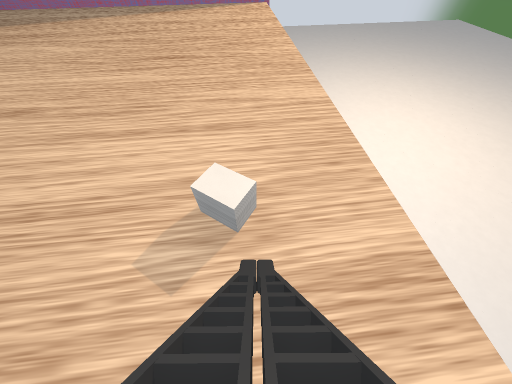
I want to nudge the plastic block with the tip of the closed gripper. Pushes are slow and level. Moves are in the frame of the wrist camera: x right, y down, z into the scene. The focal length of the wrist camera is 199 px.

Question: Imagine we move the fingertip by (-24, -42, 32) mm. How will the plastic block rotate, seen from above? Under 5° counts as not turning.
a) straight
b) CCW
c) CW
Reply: a

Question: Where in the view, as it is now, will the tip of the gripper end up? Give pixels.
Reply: (226, 200)

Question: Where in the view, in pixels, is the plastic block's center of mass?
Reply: (226, 197)

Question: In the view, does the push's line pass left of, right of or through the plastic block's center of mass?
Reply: Through it
